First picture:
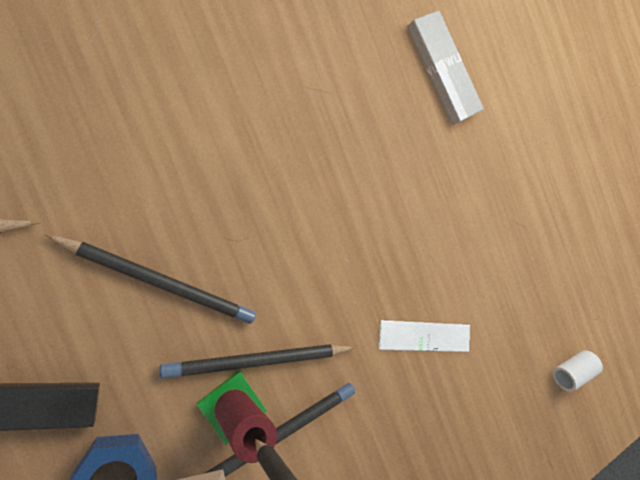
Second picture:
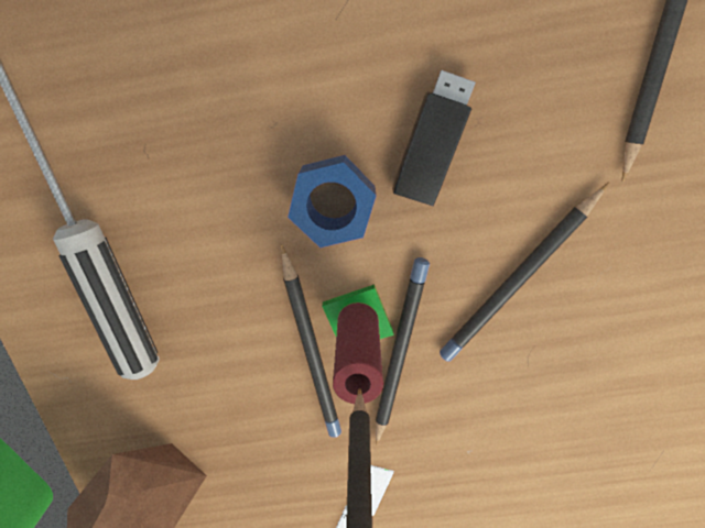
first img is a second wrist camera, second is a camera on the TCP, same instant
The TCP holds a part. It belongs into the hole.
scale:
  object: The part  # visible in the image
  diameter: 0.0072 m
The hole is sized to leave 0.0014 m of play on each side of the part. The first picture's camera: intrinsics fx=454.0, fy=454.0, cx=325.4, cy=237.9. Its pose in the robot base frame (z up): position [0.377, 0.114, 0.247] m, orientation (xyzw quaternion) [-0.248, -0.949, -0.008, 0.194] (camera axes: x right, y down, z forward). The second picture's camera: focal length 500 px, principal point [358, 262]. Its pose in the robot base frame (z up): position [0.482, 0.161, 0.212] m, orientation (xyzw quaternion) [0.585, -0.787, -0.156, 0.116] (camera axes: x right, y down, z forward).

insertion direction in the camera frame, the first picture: [-0.37, 0.08, 0.92]
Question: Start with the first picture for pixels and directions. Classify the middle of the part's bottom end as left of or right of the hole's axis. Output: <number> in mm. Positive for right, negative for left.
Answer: -0.3
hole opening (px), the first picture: [254, 439]
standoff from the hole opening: 3.4 mm
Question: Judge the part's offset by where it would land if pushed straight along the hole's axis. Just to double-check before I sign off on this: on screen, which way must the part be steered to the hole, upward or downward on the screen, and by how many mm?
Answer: Downward, 0.7 mm
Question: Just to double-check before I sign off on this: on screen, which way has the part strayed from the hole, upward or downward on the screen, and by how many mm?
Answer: Upward, 0.7 mm
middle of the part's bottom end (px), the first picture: [256, 440]
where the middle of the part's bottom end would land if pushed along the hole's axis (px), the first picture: [254, 437]
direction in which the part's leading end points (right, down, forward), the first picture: [-0.37, 0.08, 0.93]
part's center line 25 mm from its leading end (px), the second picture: [359, 436]
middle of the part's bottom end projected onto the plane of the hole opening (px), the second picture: [359, 384]
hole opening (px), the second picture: [357, 384]
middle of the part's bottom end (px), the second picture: [359, 389]
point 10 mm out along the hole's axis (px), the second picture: [357, 401]
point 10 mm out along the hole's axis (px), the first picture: [260, 447]
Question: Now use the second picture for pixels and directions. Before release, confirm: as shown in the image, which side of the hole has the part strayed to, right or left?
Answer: Right
